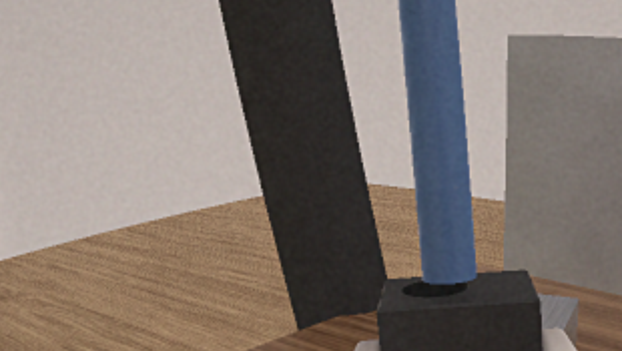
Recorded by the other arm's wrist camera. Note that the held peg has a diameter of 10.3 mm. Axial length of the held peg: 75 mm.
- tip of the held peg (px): [449, 277]
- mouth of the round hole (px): [435, 287]
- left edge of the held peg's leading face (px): [422, 280]
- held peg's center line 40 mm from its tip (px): [432, 65]
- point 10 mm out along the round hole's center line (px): [431, 237]
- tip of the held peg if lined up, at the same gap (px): [434, 274]
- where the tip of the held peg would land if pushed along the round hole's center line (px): [450, 291]

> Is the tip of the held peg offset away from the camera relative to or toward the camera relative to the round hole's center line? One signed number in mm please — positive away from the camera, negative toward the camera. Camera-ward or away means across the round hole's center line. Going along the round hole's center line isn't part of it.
-3.4

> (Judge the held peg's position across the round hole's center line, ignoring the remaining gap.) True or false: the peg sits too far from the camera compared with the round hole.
False
